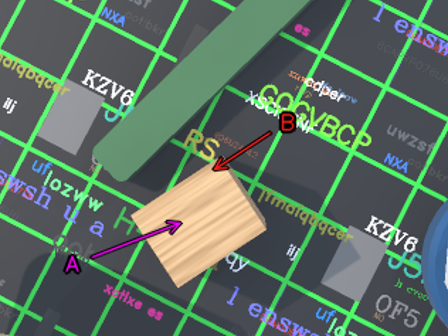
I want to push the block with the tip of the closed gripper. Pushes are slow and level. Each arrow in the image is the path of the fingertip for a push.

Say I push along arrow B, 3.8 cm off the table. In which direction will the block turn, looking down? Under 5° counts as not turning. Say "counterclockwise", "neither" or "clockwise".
counterclockwise
